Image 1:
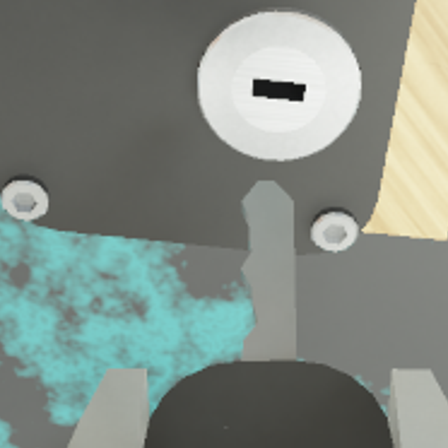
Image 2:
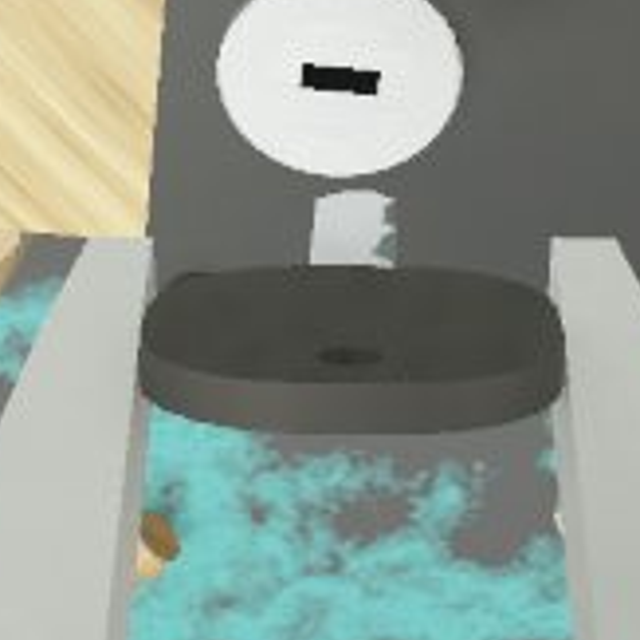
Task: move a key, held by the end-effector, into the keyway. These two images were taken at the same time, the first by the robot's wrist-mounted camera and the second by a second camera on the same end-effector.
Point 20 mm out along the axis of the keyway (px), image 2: [338, 215]
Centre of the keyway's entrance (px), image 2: [340, 79]
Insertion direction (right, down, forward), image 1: [0.00, -0.62, 0.79]
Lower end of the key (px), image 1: [266, 186]
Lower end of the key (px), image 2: [358, 204]
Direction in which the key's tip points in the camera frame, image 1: [-0.01, -0.88, 0.47]
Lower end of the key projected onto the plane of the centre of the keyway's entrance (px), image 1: [266, 104]

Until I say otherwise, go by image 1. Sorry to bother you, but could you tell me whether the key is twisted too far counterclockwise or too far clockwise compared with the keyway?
Counterclockwise

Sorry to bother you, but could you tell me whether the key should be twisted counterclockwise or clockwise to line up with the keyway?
Clockwise
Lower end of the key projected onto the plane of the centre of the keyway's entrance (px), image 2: [358, 59]

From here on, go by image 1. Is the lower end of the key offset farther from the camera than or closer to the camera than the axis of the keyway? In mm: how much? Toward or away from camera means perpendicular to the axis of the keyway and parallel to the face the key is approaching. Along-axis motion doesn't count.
2.1 mm farther
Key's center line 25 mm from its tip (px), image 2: [354, 286]

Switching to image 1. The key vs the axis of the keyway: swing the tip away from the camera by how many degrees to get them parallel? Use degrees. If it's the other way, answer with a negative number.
24

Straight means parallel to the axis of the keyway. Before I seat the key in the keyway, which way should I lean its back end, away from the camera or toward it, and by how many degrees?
Toward the camera, by 24 degrees.
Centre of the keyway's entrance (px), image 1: [278, 90]
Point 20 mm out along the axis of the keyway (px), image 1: [279, 165]
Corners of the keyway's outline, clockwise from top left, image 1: [253, 77], [306, 83], [303, 102], [251, 96]
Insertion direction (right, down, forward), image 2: [0.00, -0.62, 0.78]

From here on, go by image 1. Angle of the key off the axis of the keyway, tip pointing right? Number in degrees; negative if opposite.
-1
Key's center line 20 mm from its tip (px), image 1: [267, 326]
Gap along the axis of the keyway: 21.3 mm

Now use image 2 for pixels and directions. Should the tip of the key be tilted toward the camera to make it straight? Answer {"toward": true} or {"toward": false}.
{"toward": true}

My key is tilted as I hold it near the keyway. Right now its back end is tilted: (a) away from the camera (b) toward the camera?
b
